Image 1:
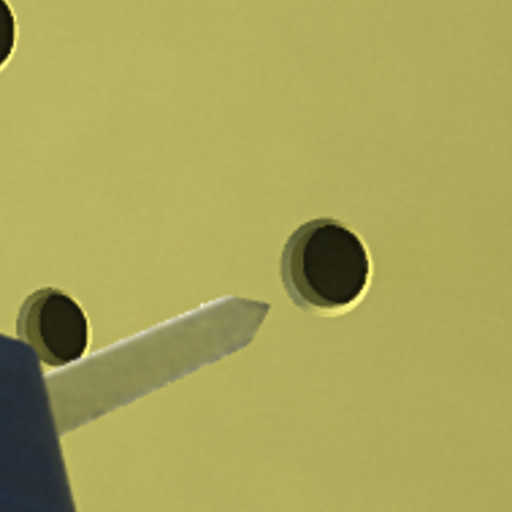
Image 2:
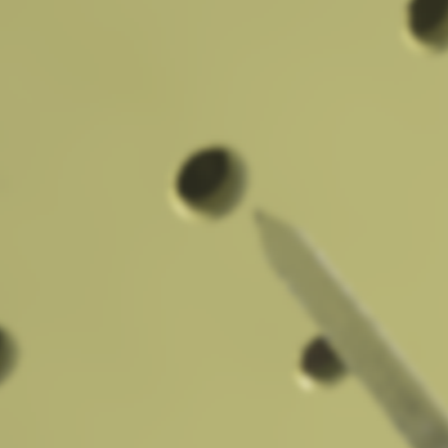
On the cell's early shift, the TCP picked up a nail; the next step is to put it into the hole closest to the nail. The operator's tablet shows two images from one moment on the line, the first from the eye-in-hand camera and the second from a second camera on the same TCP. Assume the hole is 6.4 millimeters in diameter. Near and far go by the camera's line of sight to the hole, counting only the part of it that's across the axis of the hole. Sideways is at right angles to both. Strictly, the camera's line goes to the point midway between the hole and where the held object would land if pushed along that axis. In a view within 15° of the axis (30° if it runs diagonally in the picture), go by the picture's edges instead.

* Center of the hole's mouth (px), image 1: (325, 267)
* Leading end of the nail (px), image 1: (266, 306)
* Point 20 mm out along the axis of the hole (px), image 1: (197, 313)
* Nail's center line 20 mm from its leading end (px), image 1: (139, 364)
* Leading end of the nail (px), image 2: (255, 209)
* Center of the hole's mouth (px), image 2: (210, 184)
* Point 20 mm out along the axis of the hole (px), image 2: (318, 310)
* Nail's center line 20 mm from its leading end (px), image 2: (361, 343)
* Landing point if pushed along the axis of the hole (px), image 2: (215, 162)
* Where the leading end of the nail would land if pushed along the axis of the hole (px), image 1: (312, 289)
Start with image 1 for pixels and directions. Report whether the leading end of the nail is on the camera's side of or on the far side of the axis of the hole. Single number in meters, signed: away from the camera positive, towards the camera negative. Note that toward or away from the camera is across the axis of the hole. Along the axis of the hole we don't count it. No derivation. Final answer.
+0.0016
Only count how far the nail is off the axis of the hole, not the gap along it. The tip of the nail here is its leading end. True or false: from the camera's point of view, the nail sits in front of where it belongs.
False
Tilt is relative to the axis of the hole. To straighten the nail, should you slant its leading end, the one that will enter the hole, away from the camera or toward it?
toward
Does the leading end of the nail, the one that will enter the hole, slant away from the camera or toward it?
away
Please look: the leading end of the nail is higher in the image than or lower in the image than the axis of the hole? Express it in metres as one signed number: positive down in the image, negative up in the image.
+0.0012
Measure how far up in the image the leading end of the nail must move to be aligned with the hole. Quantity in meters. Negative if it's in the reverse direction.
+0.0012
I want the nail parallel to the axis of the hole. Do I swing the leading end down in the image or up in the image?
Down
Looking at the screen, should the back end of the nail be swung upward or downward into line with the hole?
upward
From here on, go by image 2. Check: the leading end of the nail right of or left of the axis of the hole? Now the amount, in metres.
0.0016 m right
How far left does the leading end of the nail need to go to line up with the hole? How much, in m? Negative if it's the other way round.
+0.0016
